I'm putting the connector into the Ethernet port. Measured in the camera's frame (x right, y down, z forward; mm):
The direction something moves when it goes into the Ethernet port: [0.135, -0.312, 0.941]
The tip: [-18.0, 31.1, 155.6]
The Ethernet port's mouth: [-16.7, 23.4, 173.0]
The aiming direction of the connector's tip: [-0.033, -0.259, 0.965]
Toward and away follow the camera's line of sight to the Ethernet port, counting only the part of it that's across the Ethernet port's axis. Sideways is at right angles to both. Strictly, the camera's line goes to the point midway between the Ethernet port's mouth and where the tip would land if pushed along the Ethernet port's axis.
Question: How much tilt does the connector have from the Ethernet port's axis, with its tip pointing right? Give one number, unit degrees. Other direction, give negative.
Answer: -7
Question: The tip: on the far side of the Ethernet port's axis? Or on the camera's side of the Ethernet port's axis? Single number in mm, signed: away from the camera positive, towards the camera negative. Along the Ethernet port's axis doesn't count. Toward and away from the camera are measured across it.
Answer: 1.1
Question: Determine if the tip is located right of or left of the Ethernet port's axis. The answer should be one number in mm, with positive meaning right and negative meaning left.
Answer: 1.9
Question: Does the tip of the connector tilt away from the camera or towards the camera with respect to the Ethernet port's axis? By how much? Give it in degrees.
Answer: 7 deg away
